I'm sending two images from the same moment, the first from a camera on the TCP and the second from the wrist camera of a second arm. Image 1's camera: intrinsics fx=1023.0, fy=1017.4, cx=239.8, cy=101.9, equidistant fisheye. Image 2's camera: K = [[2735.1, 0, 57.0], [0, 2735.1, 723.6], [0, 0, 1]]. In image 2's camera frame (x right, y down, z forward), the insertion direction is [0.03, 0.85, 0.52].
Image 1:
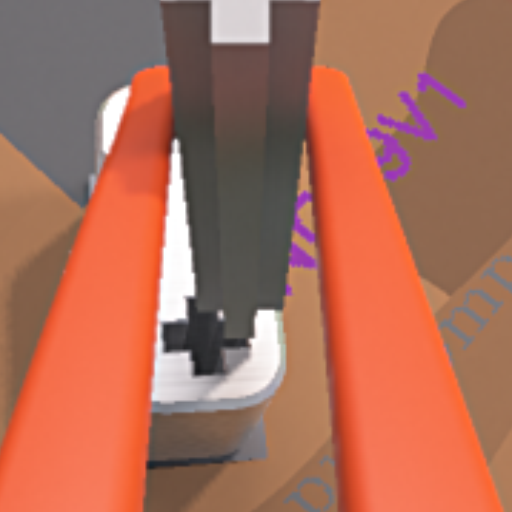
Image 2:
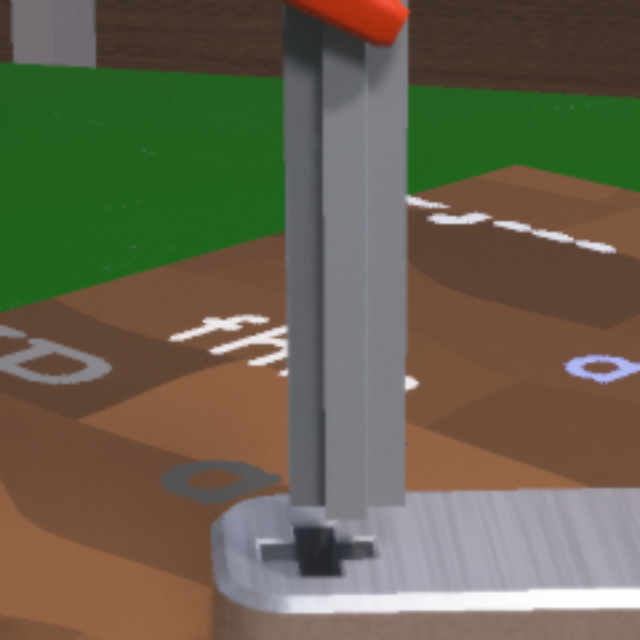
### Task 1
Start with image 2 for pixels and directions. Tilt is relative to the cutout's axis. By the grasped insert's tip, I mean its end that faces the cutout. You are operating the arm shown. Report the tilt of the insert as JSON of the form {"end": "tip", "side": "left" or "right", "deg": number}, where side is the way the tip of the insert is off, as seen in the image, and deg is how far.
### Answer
{"end": "tip", "side": "right", "deg": 2}
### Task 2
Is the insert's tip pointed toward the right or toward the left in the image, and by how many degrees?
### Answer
Toward the right, 2°
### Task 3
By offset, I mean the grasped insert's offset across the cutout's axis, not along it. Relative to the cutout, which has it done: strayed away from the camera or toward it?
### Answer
toward
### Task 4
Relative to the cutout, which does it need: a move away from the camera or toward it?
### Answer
away
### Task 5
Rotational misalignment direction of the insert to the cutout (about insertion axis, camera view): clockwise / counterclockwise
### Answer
clockwise
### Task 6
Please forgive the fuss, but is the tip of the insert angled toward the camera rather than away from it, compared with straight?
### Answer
Yes
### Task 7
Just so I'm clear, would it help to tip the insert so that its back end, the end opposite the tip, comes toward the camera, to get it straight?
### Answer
Yes
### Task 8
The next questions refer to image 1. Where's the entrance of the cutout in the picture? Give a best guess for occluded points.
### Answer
[205, 334]
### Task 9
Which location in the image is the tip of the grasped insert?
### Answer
[240, 297]
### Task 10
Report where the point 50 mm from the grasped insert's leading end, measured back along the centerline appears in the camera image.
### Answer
[240, 155]
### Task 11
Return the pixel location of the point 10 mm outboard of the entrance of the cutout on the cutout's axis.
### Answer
[210, 314]
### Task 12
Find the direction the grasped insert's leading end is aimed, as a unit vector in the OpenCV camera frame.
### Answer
[0.00, 0.50, 0.87]
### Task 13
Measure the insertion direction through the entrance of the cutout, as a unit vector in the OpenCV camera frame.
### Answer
[-0.11, 0.53, 0.84]
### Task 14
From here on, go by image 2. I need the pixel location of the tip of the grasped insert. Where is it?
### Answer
[347, 499]
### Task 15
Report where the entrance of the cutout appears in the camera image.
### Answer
[317, 548]
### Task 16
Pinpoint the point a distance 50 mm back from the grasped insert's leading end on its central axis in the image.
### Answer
[345, 73]
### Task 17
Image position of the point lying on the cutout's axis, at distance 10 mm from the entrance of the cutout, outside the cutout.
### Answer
[319, 474]
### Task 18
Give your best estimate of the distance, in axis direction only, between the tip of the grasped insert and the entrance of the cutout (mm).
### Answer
9.1 mm
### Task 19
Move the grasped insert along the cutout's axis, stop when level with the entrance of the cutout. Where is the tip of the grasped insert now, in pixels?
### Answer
[345, 567]
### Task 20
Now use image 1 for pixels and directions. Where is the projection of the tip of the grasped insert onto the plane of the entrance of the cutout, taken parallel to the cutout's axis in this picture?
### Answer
[233, 316]
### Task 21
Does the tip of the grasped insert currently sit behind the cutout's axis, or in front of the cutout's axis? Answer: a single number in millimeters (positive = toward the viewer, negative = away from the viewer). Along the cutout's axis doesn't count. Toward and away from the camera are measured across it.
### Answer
-4.5
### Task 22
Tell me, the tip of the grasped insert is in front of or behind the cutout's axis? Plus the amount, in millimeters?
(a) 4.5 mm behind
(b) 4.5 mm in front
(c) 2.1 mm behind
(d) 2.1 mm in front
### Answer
a
